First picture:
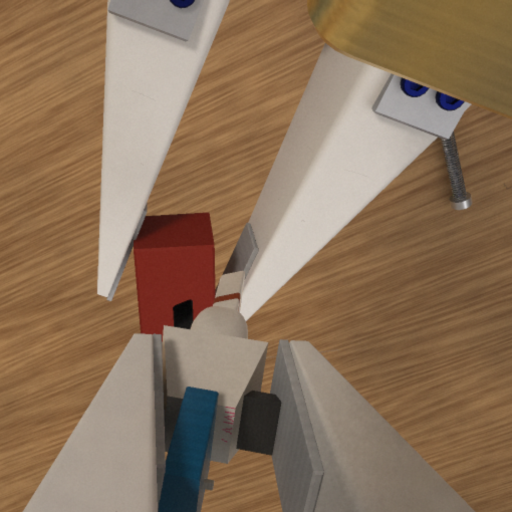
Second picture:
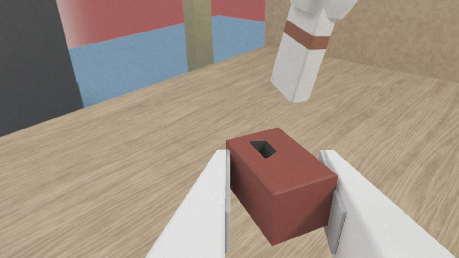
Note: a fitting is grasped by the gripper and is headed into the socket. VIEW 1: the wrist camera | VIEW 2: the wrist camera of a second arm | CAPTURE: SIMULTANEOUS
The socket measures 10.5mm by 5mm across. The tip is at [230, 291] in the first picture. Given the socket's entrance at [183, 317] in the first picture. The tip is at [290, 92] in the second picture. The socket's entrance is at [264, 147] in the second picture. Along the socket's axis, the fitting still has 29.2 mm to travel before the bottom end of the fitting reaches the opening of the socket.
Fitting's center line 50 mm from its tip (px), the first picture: [192, 453]
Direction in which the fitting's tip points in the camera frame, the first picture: [0.23, -0.43, 0.87]
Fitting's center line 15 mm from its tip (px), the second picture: [315, 11]
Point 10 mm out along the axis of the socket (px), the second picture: [264, 117]
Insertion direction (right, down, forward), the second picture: [0.03, 0.88, 0.47]
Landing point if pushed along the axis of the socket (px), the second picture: [283, 210]
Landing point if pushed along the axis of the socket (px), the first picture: [218, 223]
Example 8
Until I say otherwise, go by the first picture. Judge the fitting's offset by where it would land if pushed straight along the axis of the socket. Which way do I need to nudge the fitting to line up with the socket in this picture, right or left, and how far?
Left, 11 mm
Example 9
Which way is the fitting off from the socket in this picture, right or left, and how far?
Right, 11 mm
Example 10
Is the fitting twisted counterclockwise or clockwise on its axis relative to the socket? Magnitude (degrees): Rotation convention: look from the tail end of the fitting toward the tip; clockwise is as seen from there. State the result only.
Clockwise, 6.7°
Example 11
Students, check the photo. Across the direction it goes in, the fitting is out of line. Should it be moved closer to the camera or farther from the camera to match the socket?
Farther
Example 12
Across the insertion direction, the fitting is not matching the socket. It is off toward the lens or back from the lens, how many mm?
Toward the lens, 25 mm.
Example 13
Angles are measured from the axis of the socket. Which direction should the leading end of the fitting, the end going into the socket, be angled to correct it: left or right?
left
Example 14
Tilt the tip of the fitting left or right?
Left
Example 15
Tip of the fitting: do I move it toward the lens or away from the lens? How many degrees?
Toward the lens, 7.0°
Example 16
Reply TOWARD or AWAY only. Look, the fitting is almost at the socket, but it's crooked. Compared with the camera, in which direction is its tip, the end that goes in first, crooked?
AWAY
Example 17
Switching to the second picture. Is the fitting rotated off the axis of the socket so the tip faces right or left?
Left
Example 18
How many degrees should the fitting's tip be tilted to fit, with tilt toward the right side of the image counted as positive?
13.1°
